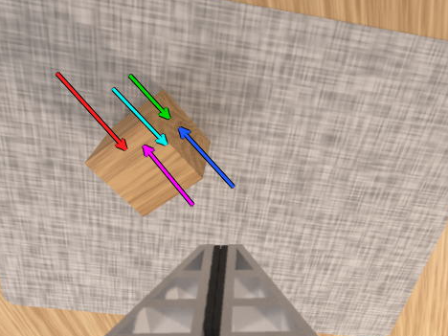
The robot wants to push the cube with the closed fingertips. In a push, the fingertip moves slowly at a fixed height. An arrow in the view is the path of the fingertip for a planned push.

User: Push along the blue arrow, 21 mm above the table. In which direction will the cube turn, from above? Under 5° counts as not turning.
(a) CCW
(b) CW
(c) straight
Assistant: a
